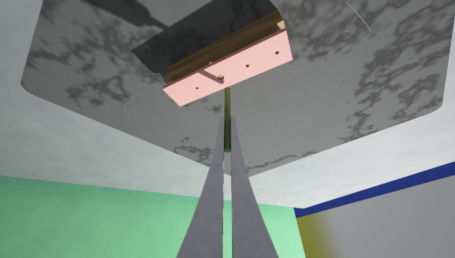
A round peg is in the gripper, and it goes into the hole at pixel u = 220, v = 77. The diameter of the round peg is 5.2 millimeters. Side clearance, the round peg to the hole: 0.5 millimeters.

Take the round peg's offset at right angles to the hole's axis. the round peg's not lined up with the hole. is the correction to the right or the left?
to the left

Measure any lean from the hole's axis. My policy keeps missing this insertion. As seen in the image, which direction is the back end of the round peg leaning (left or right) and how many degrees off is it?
Left, 2.3 degrees

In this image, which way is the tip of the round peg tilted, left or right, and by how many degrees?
Right, 2.3 degrees

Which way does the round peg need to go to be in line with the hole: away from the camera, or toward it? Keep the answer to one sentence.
It needs to go toward the camera.

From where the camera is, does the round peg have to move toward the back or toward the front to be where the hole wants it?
front
